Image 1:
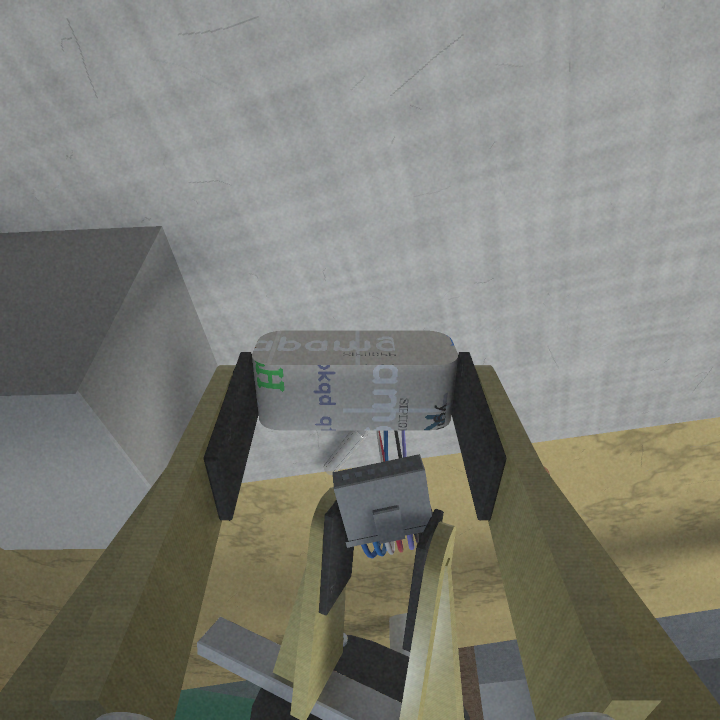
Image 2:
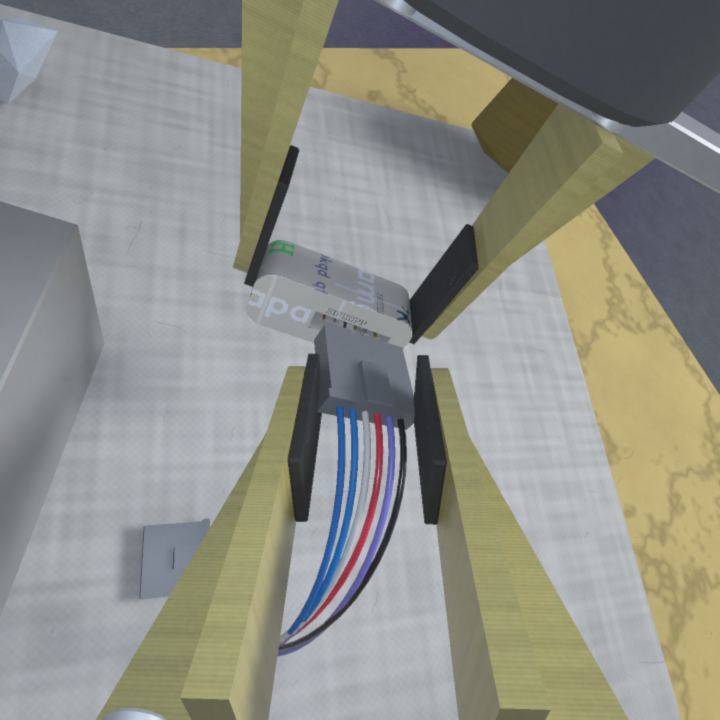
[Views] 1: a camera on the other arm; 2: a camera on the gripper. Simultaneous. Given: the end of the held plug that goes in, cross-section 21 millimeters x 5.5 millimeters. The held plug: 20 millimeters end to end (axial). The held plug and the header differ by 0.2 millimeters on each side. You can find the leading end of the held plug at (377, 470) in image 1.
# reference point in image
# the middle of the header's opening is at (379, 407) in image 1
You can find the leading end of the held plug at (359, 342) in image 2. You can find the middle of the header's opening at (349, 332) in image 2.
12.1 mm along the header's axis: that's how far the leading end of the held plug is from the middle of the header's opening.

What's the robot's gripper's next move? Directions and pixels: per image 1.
Swing the held plug's rear end 10° left and 3° toward the camera, pivoting on its leading end. Turn it 5° counterclockwise, as seen from its rear end. Move the held plug 0.0080 m away from the camera. Then guide it straight in.
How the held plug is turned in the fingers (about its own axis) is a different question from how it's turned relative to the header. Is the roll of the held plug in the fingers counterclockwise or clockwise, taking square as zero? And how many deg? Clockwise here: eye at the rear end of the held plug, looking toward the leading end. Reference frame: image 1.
30° clockwise
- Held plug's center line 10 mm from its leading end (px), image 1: (384, 500)
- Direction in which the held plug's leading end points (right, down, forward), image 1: [-0.18, -0.84, -0.50]
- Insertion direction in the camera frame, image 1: [0.00, -0.88, -0.47]
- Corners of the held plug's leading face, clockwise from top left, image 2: (324, 323), (402, 346), (389, 359), (313, 338)
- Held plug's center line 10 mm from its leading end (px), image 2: (364, 376)
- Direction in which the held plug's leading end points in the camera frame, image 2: [-0.12, -0.78, 0.61]
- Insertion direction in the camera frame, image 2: [0.03, -0.71, 0.70]
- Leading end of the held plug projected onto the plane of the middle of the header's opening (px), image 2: (360, 310)
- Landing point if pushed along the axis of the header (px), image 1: (378, 427)
